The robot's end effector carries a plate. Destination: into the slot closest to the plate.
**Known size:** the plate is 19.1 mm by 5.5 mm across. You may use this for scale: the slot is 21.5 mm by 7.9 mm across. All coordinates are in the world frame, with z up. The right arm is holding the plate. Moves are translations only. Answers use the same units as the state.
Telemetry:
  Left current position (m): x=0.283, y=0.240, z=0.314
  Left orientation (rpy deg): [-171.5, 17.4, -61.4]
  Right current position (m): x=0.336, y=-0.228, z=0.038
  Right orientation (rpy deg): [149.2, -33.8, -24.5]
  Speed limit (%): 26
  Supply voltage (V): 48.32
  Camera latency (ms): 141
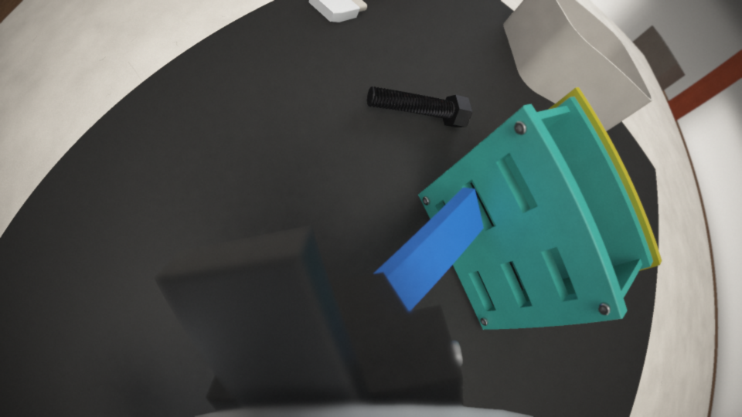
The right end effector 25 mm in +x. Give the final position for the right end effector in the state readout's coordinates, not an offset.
x=0.361, y=-0.228, z=0.038
